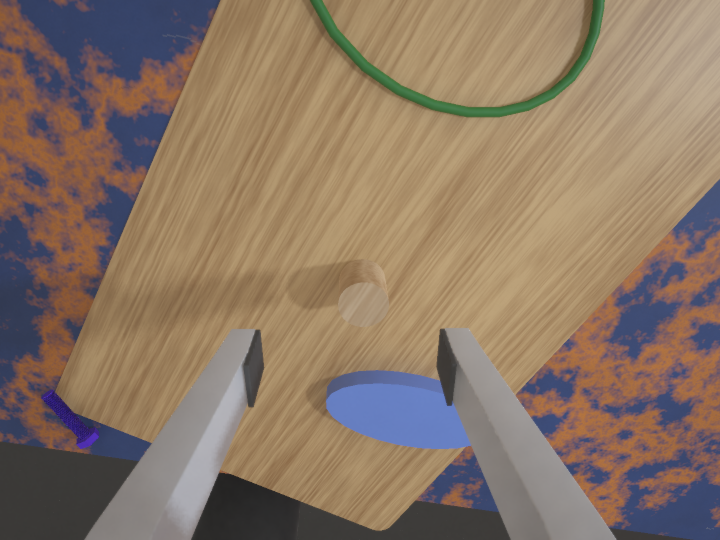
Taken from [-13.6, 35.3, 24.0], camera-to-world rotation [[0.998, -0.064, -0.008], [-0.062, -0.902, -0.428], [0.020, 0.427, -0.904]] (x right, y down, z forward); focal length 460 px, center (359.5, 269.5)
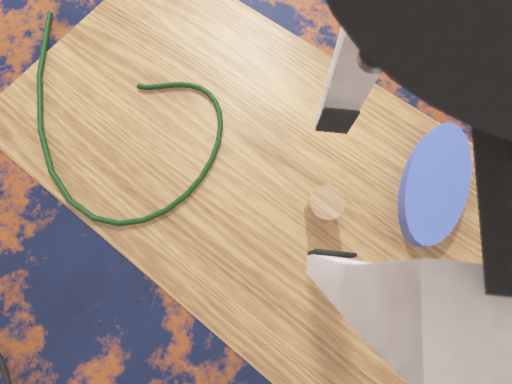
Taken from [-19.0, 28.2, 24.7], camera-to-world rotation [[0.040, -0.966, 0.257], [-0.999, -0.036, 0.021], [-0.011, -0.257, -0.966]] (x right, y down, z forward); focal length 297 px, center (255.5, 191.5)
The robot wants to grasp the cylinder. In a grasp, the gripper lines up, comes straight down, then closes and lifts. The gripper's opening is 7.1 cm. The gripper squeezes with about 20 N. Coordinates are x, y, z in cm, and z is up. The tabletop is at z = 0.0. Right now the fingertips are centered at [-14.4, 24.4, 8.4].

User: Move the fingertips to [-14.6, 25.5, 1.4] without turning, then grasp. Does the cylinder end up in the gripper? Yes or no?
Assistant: No

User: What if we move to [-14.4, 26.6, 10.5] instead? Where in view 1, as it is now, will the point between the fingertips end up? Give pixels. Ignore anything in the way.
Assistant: [346, 331]
